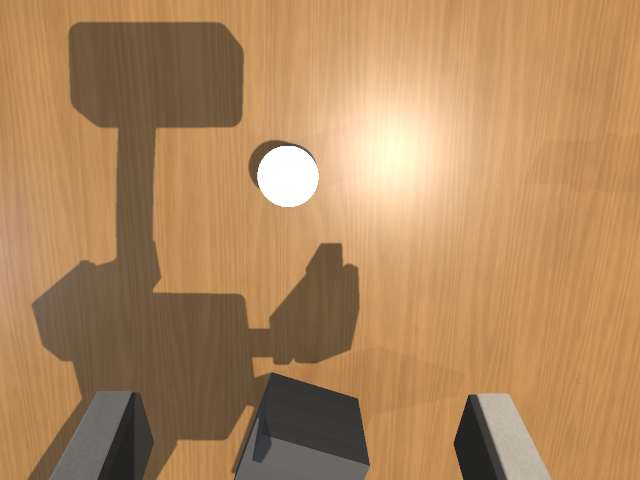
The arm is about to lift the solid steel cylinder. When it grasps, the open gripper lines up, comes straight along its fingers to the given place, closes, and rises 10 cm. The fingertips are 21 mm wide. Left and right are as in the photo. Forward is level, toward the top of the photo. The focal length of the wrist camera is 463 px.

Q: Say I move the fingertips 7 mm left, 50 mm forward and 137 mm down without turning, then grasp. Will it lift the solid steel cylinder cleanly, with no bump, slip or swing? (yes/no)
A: yes

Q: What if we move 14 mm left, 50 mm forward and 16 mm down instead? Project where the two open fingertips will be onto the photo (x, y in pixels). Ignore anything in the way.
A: (99, 217) and (402, 222)

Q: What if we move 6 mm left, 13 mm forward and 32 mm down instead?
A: (159, 323) and (414, 326)
